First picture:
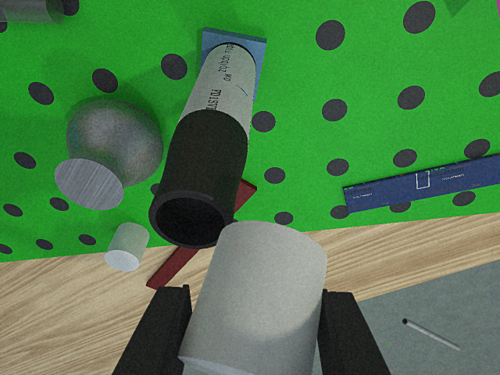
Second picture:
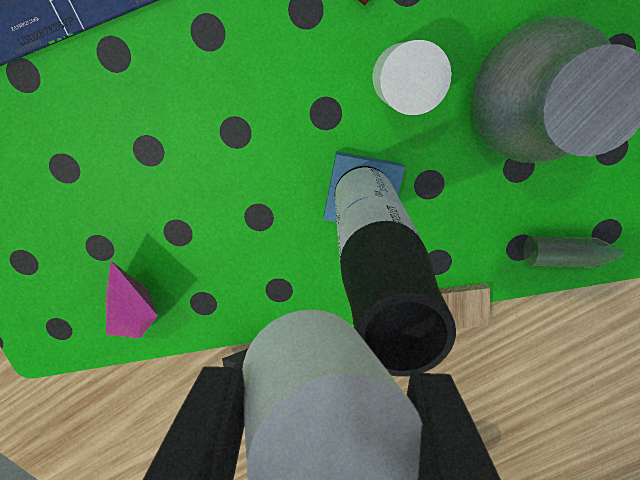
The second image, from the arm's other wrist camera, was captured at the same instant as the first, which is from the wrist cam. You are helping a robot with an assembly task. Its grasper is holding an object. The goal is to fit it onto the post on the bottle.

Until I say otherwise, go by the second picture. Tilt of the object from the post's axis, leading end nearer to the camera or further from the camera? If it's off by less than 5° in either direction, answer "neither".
Further

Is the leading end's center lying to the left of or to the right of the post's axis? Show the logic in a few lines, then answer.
Leading end at (306, 370), post at (405, 337)
Gap along the axis ≈ 10.3 mm
Pushed straight on, it lands at (307, 343)
Its miss has a component of 97.7 px to the left
Scale that way ≈ 3.95 px/mm
Offset = 97.7 / 3.95 = 24.7 mm
=> Left

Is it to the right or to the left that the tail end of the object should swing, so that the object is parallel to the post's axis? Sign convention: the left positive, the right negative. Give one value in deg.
14
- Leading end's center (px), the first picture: (272, 249)
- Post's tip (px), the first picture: (190, 223)
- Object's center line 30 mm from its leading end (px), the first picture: (242, 370)
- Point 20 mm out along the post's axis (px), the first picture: (175, 280)
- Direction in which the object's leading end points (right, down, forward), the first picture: [0.25, -0.79, 0.56]
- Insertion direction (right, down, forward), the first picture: [0.05, -0.65, 0.76]
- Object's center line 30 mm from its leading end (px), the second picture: (337, 452)
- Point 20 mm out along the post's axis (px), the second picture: (422, 395)
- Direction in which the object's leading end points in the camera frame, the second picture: [-0.20, -0.16, 0.97]
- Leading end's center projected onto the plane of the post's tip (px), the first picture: (272, 221)

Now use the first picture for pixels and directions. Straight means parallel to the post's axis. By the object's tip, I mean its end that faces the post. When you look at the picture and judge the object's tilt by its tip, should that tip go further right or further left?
The tip should go further left.

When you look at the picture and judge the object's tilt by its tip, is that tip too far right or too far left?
The tip is too far right.
